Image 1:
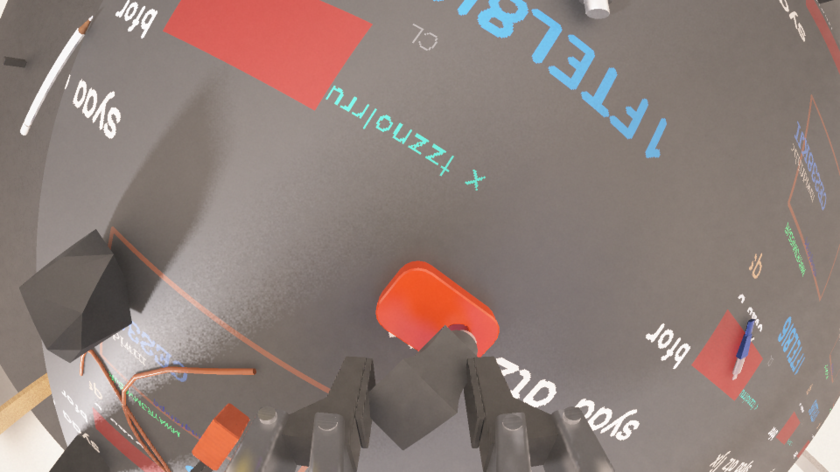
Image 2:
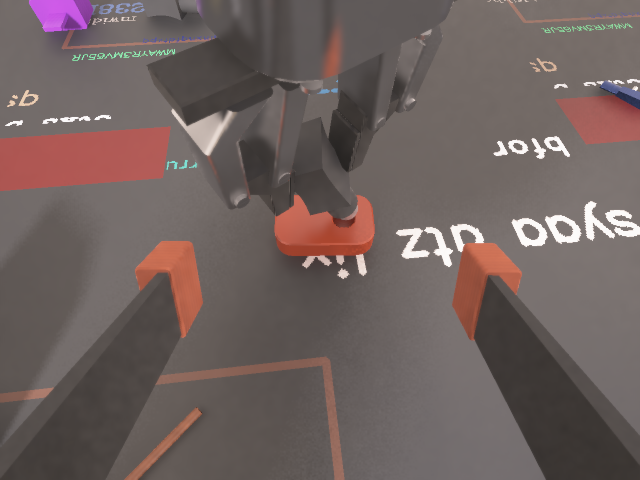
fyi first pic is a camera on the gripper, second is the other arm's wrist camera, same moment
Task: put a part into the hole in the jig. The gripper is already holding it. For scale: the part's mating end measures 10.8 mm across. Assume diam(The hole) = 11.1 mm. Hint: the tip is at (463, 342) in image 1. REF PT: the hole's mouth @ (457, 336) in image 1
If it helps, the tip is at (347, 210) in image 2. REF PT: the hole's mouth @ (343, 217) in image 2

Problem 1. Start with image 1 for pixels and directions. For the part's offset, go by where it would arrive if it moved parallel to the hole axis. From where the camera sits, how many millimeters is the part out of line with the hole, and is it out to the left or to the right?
1.9 mm, to the right

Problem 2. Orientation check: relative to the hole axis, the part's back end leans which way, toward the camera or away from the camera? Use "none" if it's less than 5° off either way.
Toward

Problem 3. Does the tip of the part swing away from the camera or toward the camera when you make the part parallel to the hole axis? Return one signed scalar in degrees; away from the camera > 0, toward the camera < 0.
-14.4

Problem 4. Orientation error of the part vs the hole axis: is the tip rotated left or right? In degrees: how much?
Right, 21.4°

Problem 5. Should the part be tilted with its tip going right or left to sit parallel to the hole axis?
Left

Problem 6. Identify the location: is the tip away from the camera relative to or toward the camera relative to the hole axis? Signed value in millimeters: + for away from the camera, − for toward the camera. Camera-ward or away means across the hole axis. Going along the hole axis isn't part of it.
0.7

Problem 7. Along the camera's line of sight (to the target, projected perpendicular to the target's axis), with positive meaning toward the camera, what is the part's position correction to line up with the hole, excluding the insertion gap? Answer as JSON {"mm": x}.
{"mm": 0.7}
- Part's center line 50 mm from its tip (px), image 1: (406, 404)
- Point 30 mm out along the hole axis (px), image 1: (466, 380)
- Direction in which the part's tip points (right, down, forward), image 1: [0.41, -0.04, 0.91]
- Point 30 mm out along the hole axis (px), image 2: (347, 176)
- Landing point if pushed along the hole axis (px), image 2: (347, 216)
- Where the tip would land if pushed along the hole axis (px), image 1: (462, 337)

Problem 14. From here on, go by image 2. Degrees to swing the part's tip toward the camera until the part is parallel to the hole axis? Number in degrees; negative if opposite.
12.0

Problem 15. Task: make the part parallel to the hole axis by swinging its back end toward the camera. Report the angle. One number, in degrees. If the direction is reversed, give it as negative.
-12.0
